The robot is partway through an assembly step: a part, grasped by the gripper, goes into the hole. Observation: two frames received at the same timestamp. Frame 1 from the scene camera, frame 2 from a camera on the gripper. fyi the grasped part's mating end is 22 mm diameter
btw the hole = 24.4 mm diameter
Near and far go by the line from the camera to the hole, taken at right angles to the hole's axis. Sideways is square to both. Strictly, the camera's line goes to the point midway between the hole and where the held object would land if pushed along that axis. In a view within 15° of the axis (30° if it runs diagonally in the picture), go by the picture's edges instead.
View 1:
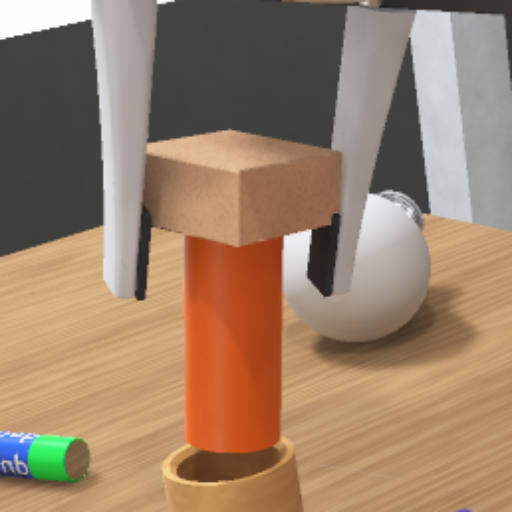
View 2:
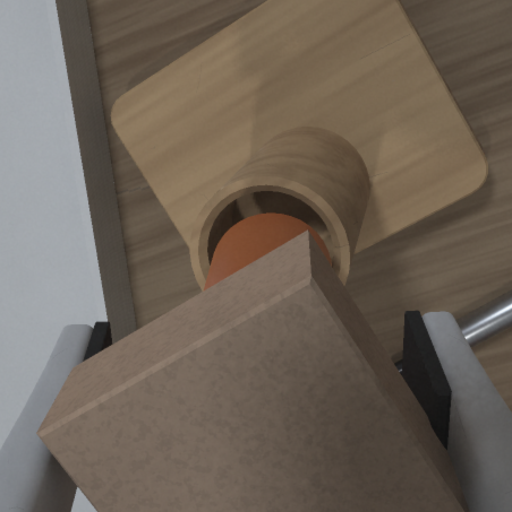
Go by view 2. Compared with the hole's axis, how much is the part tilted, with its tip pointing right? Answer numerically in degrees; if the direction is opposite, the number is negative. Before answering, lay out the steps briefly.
Tip at (271, 270)
50 mm back along its center line: (262, 402)
If it were straight, that would be at (201, 399)
The difference has a component of 54.4 px right
At about 7.96 px/mm, that's 54.4 / 7.96 = 6.8 mm
Its tail end leans asin(6.8 / 50) = 8° that way, so its tip points left
Answer: -8

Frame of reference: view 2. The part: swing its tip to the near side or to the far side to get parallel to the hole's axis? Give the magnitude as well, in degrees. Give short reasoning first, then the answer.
If it were straight, the part would be seen about 22° from end-on
It's seen about 19° from end-on
Its tail end leans 22 - 19 = 3° to the near side, so its tip points to the far side
Answer: 3° to the near side

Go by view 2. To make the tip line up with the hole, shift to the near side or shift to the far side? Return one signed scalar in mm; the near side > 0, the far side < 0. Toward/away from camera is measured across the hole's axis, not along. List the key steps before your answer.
View 2: tip at (271, 270), hole at (268, 255)
View 1: tip at (232, 437), hole at (228, 457)
Let g be the gap along the axis, d the offset away from view 2's camera, and s the offset to the right in view 2
s ≈ 1.9 mm
In view 2 it looks 2.1 mm out along the axis: 0.36 g + 0.93 d - 0.02 s = 2.1
In view 1 it looks 4.6 mm out along the axis: 0.92 g - 0.37 d - 0.1 s = 4.6
Solving: g = 5.3 mm, d = 0.2 mm
Answer: +0.2
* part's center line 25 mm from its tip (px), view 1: (233, 334)
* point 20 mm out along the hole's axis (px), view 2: (246, 292)
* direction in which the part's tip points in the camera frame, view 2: [0.05, -0.30, 0.95]
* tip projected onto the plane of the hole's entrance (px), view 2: (276, 261)
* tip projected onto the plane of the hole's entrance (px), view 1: (236, 457)

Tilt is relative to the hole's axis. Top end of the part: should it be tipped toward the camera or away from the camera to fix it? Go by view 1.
toward

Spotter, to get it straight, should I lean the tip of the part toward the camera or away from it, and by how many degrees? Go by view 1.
Away from the camera, 2°
